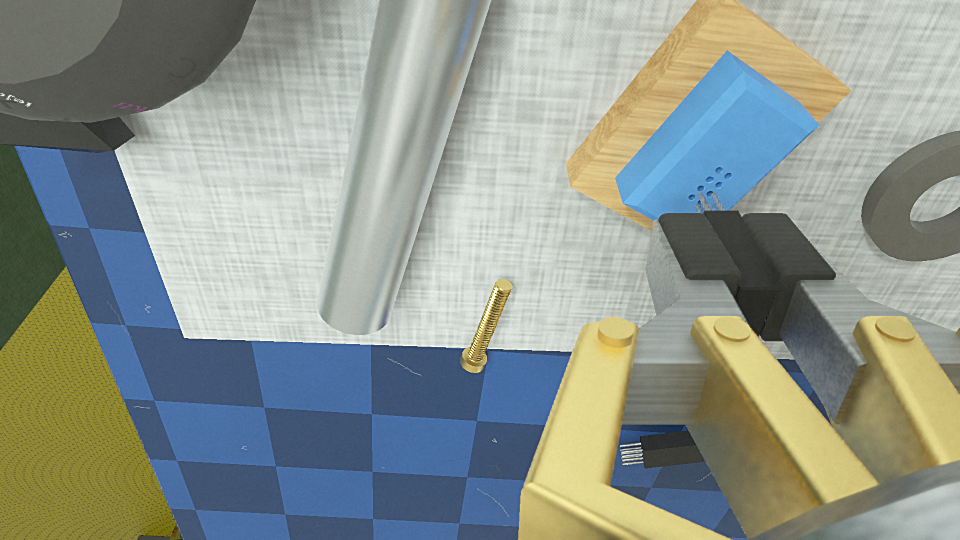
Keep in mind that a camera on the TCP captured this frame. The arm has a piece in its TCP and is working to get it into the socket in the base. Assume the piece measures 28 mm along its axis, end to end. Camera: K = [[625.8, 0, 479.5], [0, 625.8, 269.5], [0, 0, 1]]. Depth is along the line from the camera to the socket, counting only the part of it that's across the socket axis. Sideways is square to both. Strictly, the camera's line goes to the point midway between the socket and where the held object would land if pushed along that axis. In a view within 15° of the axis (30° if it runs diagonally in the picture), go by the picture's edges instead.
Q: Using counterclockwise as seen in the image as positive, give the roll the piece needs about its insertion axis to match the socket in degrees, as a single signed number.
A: -31

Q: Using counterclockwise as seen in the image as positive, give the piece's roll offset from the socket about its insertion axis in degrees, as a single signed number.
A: 31
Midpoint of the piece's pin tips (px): [702, 211]
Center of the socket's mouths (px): [709, 187]
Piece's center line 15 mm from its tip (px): [725, 261]
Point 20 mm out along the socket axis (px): [741, 248]
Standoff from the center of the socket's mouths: 8.3 mm
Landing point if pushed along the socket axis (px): [691, 187]
